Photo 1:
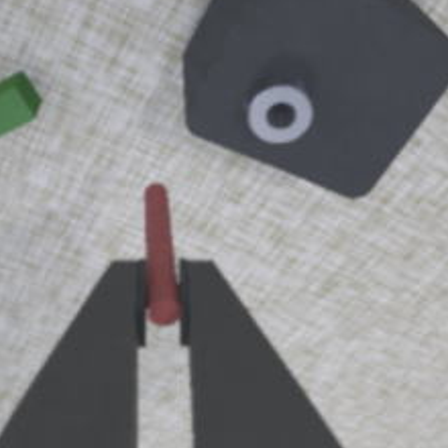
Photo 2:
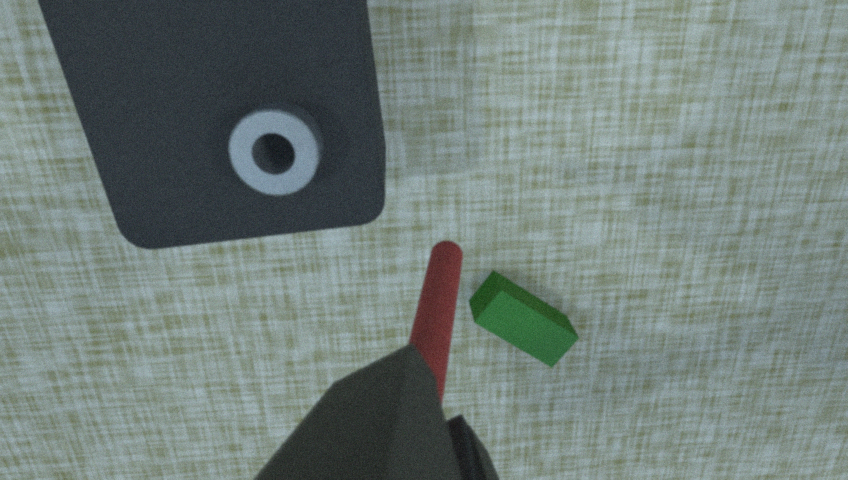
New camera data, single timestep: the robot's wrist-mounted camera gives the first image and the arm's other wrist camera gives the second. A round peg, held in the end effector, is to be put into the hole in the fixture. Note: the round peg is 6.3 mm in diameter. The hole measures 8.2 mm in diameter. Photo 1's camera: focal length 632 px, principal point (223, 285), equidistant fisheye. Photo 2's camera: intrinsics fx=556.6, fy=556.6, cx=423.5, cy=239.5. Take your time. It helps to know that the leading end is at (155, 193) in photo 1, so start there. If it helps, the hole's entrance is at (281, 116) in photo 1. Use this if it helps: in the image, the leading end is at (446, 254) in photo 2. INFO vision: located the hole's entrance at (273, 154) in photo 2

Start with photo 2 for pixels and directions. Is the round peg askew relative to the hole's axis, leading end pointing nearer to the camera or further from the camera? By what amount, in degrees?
nearer, 6°
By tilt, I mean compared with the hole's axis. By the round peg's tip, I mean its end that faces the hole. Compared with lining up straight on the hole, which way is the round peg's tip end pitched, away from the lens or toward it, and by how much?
Toward the lens, 6°
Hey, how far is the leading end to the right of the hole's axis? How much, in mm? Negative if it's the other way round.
35.1
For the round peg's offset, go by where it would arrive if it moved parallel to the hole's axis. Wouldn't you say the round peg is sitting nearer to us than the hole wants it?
No
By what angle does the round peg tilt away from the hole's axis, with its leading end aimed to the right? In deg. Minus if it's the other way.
10
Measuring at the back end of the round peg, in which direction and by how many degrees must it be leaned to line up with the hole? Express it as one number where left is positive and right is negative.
-10°
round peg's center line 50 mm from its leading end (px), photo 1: (163, 300)
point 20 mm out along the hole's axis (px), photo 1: (293, 156)
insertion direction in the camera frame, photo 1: [-0.08, -0.69, 0.72]
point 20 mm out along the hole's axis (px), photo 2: (249, 187)
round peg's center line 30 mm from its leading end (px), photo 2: (427, 353)
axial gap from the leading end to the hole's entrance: 7.8 mm
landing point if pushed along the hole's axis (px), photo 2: (443, 238)
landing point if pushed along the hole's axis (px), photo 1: (156, 177)
